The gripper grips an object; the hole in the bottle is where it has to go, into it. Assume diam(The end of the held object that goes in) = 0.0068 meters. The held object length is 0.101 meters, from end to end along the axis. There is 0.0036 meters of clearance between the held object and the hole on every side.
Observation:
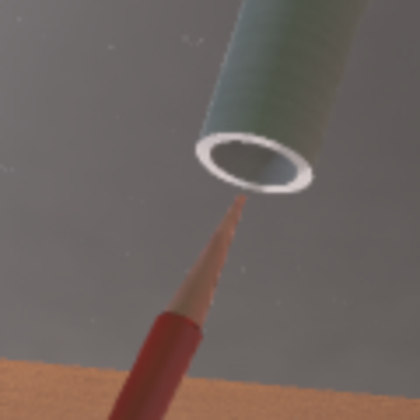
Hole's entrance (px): (253,164)
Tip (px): (242,196)
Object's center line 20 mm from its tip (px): (191,302)
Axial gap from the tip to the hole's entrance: 0.2 mm
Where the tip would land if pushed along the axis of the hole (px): (242,194)
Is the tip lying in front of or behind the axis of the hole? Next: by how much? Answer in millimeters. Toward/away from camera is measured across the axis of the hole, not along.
12.2 mm behind
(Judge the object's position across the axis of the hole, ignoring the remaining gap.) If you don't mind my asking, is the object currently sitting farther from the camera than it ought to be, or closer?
farther
